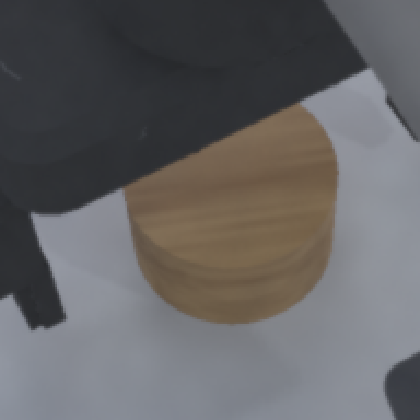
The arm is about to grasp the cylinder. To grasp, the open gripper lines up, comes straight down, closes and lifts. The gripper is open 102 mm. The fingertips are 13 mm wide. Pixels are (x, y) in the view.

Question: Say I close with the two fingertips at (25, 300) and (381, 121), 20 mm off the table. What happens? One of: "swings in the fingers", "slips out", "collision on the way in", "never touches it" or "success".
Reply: success
